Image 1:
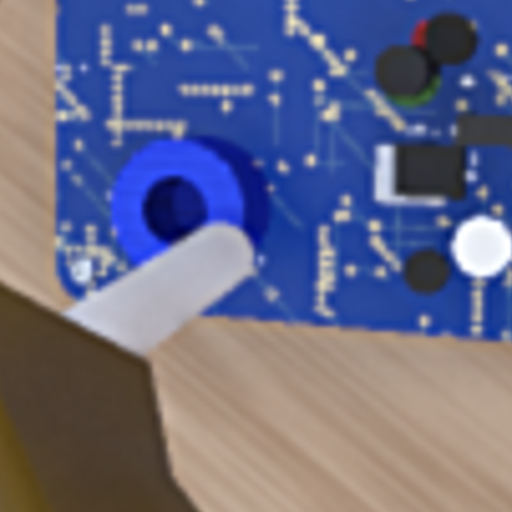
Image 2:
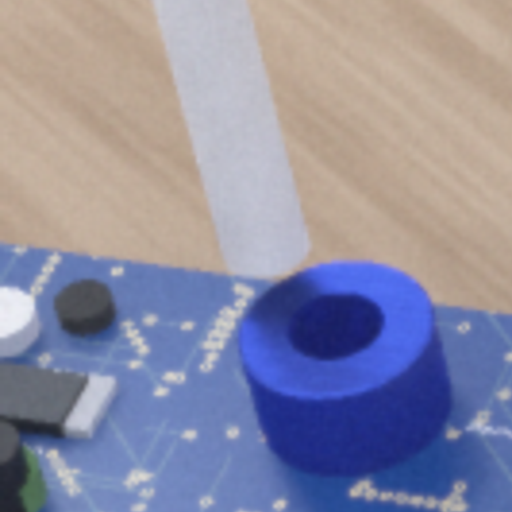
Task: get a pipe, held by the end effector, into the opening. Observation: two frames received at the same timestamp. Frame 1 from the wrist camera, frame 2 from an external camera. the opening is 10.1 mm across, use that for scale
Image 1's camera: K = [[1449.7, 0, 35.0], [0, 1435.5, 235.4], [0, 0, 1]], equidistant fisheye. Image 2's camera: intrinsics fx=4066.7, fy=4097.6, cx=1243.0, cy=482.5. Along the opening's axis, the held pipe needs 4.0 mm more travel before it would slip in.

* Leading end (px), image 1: (221, 254)
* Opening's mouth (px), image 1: (174, 210)
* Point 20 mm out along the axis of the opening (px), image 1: (111, 223)
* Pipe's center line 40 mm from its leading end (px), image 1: (108, 331)
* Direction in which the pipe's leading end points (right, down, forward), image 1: [0.43, -0.20, 0.88]
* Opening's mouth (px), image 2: (335, 325)
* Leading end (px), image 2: (267, 252)
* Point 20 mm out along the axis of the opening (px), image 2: (298, 180)
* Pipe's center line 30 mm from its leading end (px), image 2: (202, 8)
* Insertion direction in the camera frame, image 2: [0.02, 0.69, 0.72]
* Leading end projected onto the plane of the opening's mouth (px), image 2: (274, 280)
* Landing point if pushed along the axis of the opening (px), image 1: (232, 251)
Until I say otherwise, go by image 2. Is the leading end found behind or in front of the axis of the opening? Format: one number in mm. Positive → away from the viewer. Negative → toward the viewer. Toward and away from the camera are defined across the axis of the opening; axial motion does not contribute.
9
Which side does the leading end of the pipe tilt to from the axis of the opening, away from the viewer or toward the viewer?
Toward
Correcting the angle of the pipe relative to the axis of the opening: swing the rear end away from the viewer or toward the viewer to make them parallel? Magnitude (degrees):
Toward, 7 degrees
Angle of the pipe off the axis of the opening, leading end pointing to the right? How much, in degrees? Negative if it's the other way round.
0
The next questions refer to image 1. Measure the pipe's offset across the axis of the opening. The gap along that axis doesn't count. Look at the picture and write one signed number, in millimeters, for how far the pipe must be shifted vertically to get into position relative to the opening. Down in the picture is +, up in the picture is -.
-8 mm
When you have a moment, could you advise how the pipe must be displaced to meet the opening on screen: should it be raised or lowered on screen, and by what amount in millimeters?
Raised, 8 mm
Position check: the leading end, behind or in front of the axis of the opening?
In front
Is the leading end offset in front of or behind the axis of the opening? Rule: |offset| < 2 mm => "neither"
In front
